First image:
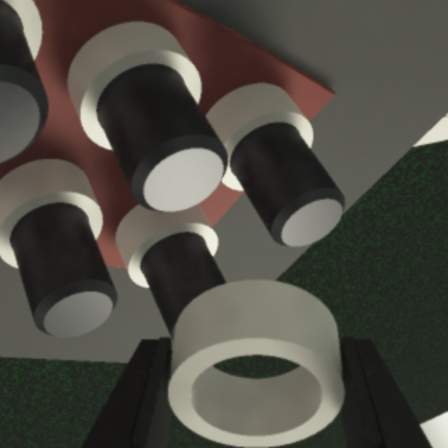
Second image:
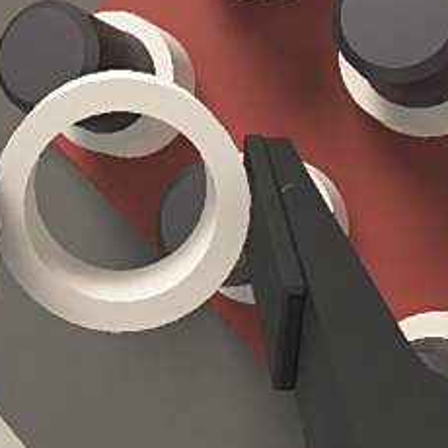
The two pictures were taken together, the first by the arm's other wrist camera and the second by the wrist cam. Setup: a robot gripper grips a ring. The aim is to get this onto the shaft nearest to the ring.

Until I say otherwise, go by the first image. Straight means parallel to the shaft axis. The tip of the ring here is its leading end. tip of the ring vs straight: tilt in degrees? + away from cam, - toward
+21°
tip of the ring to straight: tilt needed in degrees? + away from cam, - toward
-21°
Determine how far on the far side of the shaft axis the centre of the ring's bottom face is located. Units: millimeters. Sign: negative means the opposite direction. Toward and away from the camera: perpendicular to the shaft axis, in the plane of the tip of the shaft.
3
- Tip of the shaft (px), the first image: (184, 181)
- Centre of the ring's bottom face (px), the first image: (256, 339)
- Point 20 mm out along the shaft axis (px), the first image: (221, 251)
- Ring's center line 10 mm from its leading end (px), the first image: (256, 382)
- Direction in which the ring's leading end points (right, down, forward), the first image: [-0.01, -0.76, 0.65]
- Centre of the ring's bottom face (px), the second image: (120, 186)
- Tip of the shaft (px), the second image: (210, 222)
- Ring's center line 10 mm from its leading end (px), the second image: (120, 202)
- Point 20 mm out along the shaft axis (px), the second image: (165, 218)
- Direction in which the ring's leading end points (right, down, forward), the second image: [-0.01, -0.17, 0.98]
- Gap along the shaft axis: 38 mm
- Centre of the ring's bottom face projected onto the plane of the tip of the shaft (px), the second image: (217, 202)
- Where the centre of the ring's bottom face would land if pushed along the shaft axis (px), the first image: (180, 193)
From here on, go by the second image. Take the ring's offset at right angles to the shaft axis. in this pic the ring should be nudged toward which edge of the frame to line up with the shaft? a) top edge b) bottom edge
b
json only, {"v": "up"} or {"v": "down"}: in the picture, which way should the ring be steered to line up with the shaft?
{"v": "down"}
